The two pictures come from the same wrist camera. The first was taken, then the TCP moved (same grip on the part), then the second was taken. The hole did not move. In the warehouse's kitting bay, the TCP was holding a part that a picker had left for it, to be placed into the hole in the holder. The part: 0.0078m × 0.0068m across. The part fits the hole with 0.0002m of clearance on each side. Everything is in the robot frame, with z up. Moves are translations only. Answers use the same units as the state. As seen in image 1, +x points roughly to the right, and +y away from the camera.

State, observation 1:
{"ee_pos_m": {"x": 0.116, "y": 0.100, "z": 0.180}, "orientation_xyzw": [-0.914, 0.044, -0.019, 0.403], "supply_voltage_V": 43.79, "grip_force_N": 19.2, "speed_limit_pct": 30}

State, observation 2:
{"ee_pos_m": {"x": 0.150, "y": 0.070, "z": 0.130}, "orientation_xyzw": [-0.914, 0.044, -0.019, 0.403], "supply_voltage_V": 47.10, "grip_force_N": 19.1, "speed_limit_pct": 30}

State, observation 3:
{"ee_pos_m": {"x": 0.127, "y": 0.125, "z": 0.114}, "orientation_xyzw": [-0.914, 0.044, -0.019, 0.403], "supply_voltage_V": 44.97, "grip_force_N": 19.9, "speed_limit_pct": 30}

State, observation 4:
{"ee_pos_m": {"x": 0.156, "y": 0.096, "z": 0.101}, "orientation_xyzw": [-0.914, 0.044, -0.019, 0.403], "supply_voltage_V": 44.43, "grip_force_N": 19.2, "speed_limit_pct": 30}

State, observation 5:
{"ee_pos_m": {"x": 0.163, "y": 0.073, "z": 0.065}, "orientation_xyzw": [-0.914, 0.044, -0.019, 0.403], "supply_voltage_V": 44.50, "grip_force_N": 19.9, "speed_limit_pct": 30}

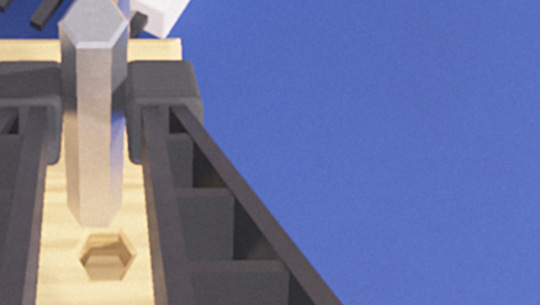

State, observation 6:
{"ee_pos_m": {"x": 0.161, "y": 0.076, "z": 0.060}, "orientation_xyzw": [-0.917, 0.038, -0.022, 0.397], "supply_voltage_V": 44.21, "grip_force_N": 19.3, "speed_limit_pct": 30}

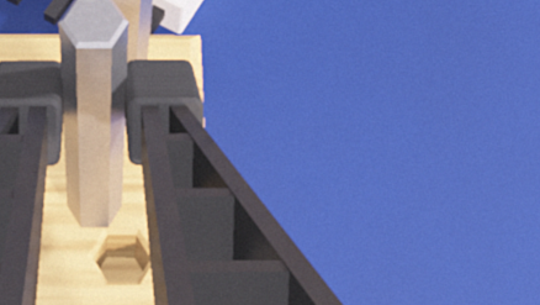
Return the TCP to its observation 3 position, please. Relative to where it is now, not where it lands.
{"x": -0.034, "y": 0.049, "z": 0.054}
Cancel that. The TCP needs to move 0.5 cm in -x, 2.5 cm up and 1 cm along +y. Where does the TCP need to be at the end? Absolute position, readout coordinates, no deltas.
{"x": 0.156, "y": 0.086, "z": 0.085}
